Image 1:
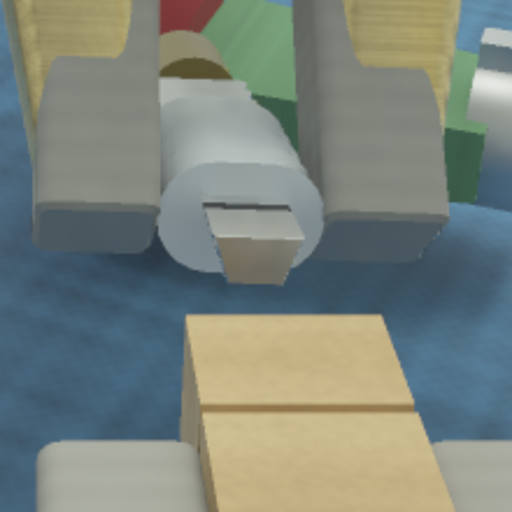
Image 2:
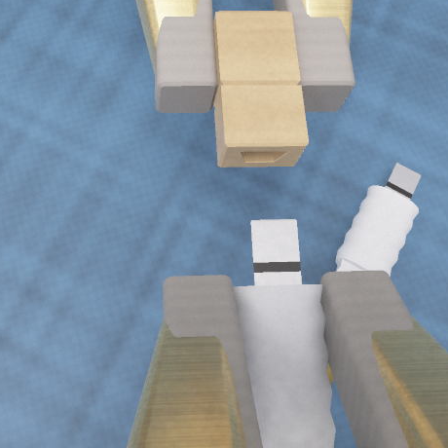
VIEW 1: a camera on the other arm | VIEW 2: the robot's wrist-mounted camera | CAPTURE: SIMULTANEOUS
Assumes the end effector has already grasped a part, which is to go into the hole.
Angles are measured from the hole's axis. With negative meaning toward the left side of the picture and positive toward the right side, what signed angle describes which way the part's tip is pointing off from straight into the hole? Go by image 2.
+2°

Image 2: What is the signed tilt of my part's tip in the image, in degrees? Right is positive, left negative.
2°

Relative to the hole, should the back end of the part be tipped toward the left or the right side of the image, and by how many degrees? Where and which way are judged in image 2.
Toward the right side, 2 degrees

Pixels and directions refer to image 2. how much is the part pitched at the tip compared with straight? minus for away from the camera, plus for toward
+9°

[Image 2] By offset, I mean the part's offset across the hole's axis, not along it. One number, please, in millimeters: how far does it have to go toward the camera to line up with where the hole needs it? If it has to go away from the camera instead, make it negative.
-2.1 mm

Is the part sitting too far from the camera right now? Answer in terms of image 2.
No
